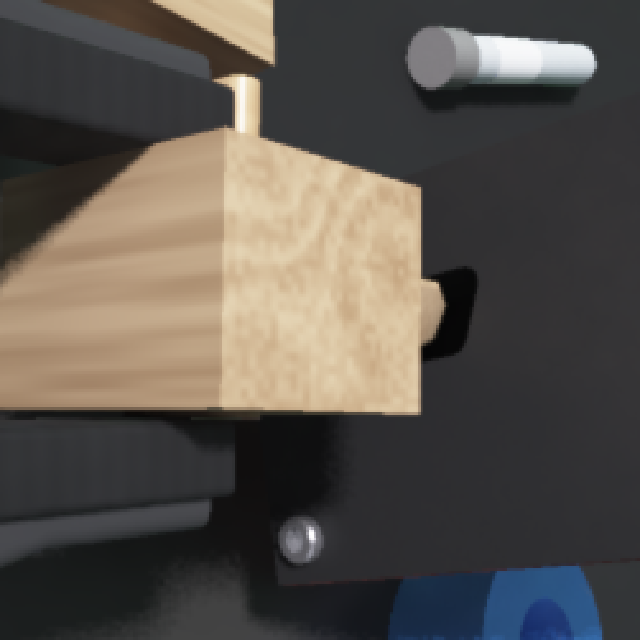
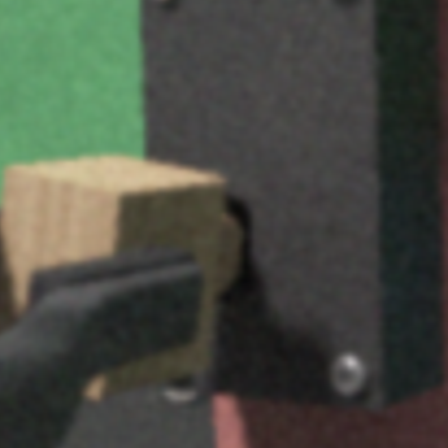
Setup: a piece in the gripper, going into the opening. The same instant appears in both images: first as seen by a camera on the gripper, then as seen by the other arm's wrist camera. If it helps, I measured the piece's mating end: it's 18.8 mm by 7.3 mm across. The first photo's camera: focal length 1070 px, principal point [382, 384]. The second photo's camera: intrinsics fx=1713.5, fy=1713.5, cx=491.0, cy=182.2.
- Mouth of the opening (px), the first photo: [406, 324]
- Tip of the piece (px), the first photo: [403, 324]
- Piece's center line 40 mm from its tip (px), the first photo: [127, 285]
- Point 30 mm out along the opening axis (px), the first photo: [217, 310]
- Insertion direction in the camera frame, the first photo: [0.61, 0.00, 0.79]
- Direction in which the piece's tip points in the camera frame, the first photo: [0.62, 0.04, 0.78]
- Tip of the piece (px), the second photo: [228, 248]
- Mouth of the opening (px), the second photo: [229, 247]
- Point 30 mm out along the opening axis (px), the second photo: [118, 269]
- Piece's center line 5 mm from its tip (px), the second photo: [210, 252]
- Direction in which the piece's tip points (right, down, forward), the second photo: [0.46, -0.08, 0.88]
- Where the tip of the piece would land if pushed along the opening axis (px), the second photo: [229, 248]
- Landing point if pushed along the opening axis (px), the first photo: [404, 324]
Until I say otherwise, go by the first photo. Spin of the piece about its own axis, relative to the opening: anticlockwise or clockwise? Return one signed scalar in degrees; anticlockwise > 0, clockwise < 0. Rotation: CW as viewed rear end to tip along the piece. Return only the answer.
-9
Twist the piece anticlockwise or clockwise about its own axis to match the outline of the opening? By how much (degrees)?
Anticlockwise, 9 deg
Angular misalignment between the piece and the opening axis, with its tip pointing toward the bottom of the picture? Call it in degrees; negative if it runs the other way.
2
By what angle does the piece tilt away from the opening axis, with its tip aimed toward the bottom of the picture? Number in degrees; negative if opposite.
2
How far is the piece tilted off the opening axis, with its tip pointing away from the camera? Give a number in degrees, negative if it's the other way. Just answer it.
-1
